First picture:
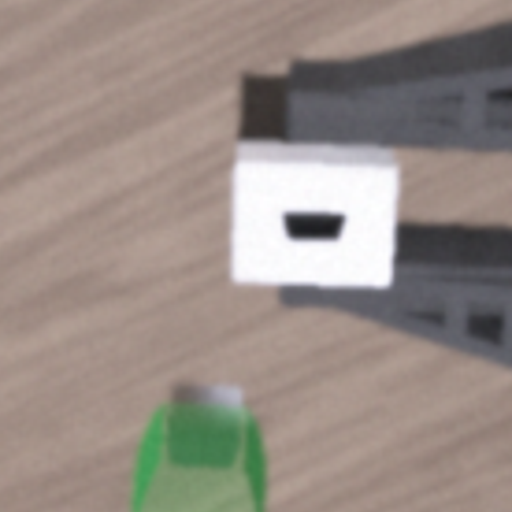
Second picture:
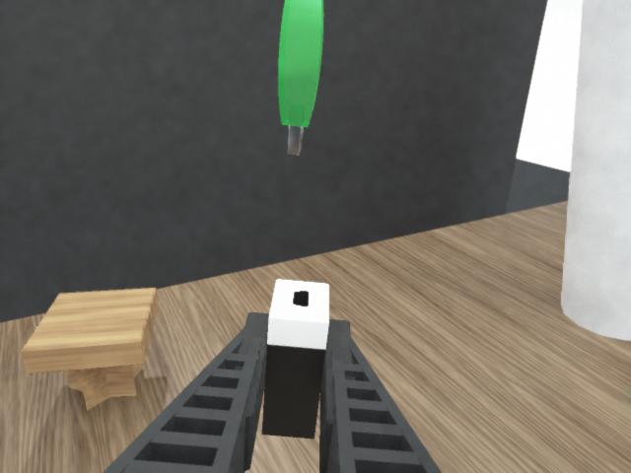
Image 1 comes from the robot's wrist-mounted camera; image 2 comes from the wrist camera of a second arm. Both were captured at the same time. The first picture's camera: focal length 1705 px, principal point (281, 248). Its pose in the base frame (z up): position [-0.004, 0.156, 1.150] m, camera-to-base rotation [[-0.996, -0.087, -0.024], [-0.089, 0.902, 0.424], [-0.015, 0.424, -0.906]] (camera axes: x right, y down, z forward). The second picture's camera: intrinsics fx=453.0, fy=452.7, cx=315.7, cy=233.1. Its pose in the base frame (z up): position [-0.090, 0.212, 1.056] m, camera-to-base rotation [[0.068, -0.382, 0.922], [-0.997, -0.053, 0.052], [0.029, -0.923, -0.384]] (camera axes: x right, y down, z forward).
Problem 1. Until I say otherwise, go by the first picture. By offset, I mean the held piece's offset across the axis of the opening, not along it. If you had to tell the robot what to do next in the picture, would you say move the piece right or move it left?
I'd say move it right.

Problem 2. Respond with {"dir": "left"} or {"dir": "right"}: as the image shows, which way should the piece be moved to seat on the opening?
{"dir": "right"}

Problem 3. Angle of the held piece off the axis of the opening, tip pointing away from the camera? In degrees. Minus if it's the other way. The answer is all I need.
0

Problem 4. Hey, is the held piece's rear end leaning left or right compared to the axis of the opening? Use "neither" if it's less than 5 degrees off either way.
neither

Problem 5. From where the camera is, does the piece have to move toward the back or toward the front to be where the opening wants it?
front

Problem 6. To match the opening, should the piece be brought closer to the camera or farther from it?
Closer
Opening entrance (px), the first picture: (313, 226)
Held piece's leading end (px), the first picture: (206, 399)
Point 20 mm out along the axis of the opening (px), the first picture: (320, 315)
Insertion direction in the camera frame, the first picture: [-0.01, -0.37, 0.93]
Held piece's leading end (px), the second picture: (294, 151)
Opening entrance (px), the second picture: (301, 298)
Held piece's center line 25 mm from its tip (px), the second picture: (304, 8)
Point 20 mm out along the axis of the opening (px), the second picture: (309, 205)
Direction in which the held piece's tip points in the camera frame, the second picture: [-0.09, 0.91, 0.40]
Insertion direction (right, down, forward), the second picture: [-0.09, 0.91, 0.40]
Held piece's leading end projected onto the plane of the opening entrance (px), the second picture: (284, 275)
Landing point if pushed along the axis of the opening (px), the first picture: (215, 264)
